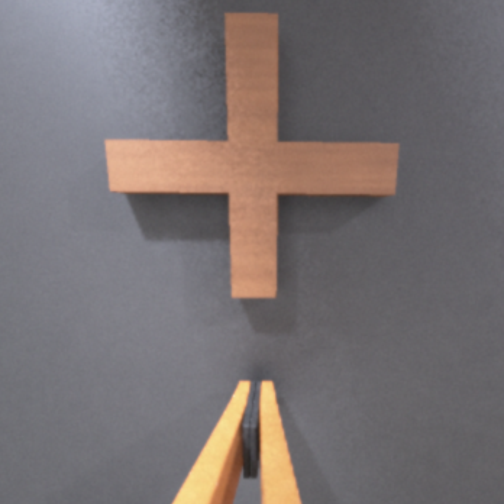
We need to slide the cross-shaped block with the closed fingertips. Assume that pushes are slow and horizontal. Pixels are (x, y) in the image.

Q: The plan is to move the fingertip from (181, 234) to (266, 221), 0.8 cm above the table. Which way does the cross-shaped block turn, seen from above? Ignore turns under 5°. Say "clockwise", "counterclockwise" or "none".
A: counterclockwise
